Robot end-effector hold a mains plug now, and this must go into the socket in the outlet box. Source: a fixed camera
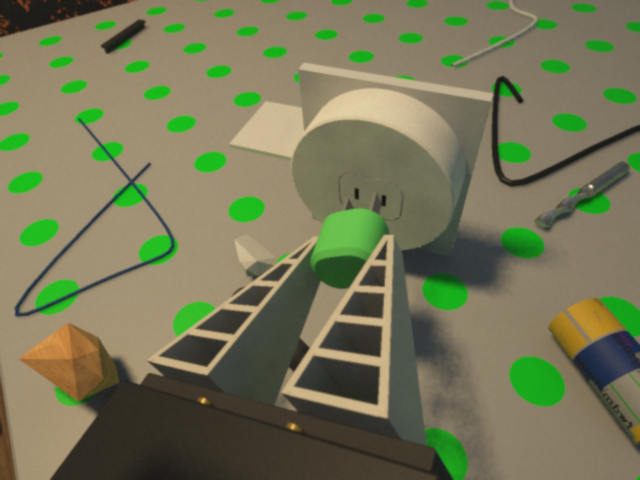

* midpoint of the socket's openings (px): (370, 197)
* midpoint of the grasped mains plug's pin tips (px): (363, 200)
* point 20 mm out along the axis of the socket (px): (354, 228)
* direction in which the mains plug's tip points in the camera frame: [0.24, -0.70, 0.68]
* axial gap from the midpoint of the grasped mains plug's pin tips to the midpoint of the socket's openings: 8 mm
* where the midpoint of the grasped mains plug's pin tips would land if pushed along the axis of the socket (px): (370, 188)
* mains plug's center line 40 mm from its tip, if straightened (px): (326, 270)

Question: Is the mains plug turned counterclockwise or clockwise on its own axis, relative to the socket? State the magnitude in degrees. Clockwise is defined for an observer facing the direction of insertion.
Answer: counterclockwise, 24°

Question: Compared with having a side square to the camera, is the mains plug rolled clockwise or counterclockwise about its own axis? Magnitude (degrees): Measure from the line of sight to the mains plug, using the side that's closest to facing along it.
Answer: counterclockwise, 33°

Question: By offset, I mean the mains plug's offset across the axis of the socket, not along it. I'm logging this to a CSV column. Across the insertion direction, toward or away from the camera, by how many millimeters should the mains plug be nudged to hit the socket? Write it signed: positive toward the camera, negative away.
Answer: -5

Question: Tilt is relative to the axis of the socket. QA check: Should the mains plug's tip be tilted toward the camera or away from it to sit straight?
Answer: The tip should be tilted 6° toward the camera.

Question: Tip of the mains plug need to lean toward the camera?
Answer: Yes

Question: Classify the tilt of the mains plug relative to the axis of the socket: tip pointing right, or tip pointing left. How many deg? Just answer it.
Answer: left, 9°

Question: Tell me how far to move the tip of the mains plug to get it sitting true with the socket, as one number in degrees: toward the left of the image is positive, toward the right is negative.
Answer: -9°

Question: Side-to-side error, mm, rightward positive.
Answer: -2 mm
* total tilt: 10°
